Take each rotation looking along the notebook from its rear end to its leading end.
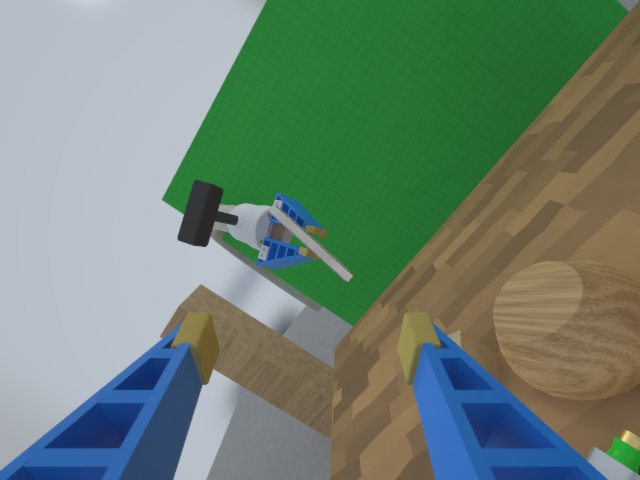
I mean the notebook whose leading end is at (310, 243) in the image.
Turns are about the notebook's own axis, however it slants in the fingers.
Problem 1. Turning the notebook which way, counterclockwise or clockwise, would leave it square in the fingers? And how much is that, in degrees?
clockwise, 26 deg
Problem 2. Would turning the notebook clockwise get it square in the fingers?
yes
